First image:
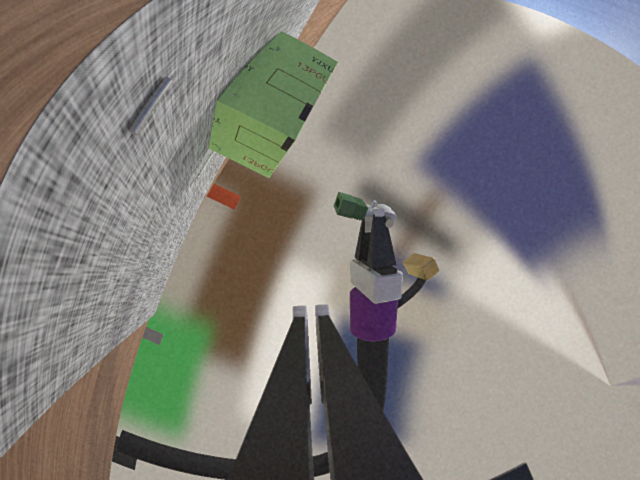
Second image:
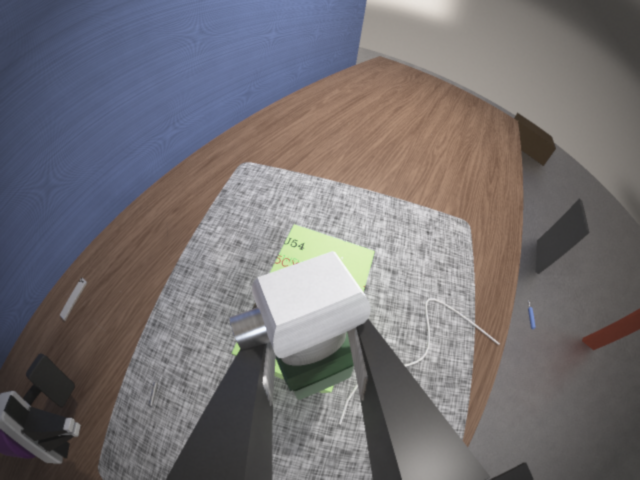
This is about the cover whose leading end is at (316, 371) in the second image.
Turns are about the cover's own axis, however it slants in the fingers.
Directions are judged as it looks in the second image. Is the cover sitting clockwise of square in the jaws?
no
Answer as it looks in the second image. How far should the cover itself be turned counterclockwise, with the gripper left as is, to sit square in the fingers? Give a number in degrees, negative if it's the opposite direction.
-21
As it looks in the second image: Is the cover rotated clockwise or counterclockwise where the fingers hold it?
counterclockwise
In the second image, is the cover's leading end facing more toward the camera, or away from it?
away
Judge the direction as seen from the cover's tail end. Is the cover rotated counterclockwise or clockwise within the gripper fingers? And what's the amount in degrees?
21° counterclockwise
